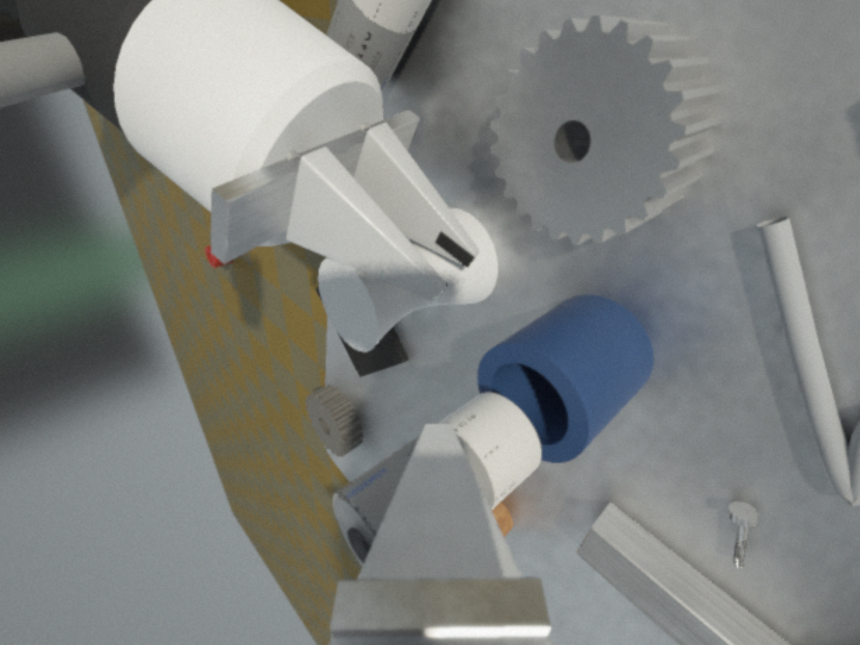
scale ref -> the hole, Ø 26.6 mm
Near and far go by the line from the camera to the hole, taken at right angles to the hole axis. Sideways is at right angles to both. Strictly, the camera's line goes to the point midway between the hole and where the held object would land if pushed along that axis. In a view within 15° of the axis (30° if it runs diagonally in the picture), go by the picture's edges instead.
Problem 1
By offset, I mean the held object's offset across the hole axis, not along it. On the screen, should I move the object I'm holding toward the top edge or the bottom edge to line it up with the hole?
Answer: top
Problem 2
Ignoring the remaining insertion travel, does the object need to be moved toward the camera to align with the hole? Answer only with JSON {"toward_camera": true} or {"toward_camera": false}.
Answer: {"toward_camera": true}
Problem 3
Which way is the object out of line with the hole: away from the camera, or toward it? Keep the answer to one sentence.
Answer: It is out of line away from the camera.
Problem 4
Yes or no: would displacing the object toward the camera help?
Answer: Yes
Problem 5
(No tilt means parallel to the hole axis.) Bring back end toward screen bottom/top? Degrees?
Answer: Toward screen bottom, 2°
